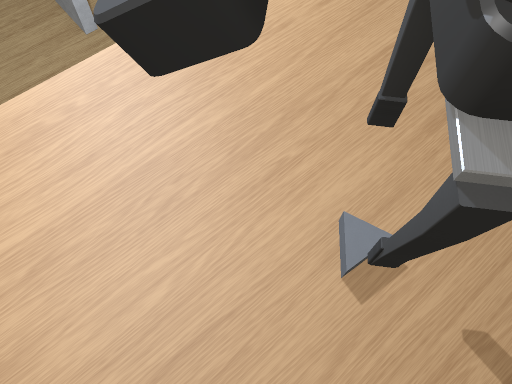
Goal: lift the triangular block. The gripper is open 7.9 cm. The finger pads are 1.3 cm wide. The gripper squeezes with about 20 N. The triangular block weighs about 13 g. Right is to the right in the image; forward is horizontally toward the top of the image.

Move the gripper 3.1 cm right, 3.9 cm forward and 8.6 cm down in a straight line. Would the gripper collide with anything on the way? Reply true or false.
true
